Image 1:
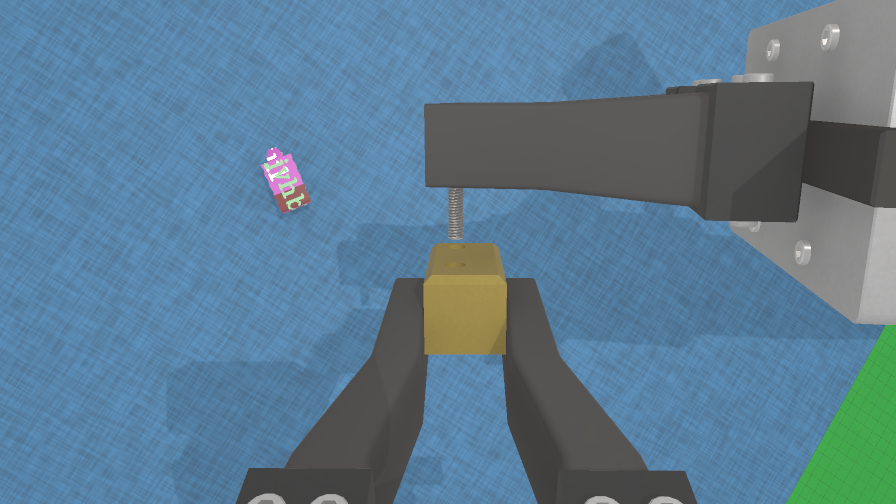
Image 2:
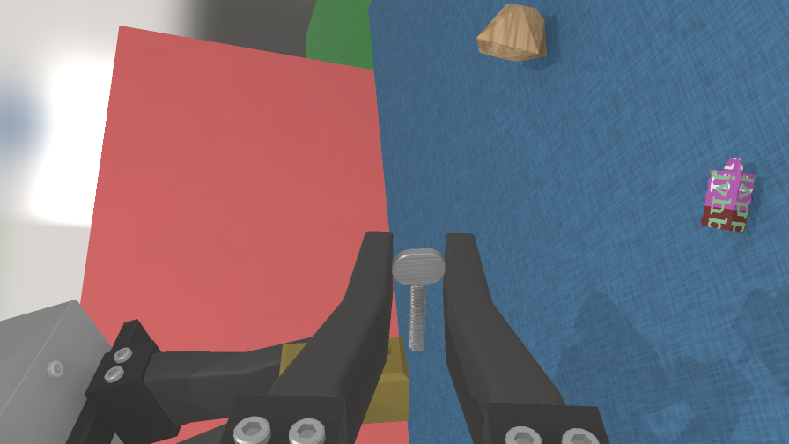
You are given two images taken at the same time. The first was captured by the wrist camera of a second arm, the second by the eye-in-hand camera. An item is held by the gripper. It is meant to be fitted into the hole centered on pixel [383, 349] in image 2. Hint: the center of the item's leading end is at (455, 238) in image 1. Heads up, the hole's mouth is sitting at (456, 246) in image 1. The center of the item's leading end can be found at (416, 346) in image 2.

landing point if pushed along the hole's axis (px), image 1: (455, 238)
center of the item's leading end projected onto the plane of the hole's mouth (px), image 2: (416, 347)
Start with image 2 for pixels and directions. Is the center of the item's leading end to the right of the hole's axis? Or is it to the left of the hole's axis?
right
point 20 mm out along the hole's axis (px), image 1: (455, 160)
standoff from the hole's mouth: 0 mm
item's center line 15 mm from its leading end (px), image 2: (417, 301)
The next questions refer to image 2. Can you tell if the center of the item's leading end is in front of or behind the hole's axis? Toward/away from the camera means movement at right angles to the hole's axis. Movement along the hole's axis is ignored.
behind
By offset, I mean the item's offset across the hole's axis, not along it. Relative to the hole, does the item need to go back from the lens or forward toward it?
Forward toward the lens, 1 mm.
